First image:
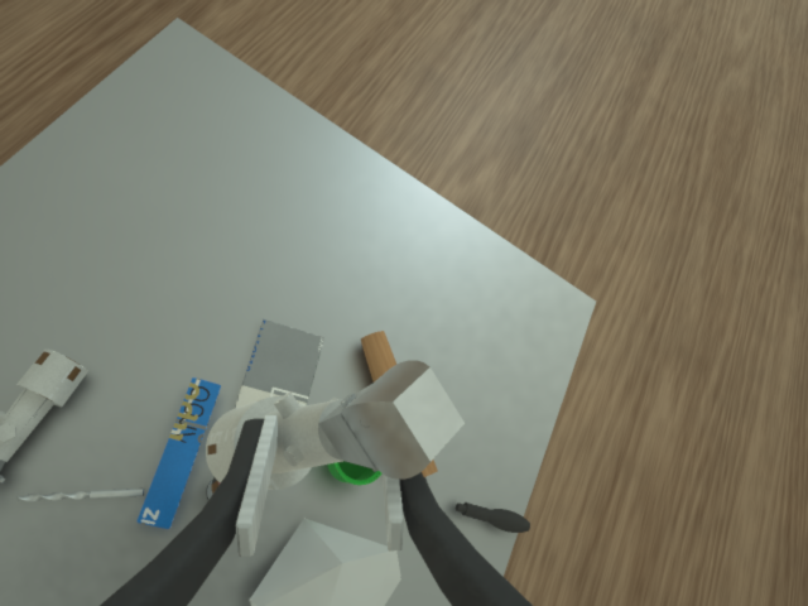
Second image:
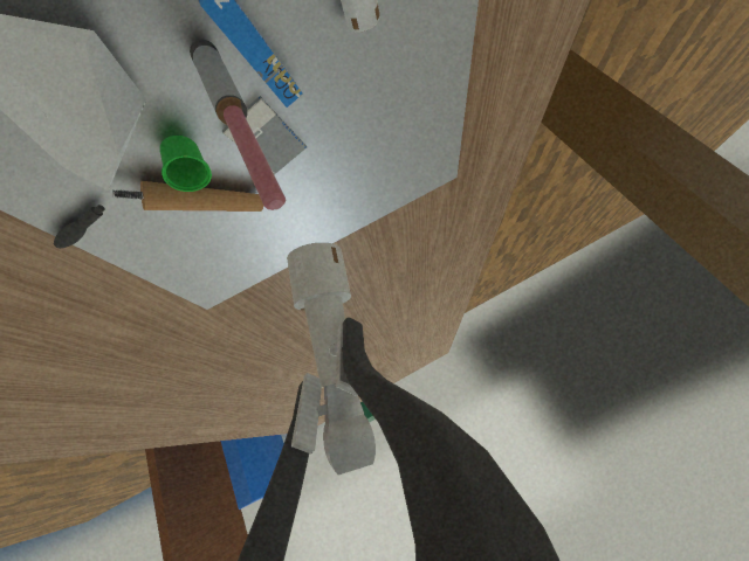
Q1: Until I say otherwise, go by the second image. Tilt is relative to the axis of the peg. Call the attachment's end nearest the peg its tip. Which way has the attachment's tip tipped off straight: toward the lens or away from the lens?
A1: Toward the lens, by 8°.
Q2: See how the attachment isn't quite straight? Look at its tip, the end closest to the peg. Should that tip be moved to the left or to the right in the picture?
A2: Left
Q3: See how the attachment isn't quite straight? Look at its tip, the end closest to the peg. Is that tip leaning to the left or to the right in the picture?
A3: Right
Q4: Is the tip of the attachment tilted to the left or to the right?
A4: The tip is tilted to the right.
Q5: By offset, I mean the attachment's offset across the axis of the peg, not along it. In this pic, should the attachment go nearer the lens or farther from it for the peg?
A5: Nearer
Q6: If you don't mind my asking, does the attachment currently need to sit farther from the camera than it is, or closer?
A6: closer
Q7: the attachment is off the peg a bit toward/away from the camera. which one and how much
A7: away, 1.5 mm
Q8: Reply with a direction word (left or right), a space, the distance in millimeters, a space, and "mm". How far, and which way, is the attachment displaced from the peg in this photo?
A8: right 5.2 mm
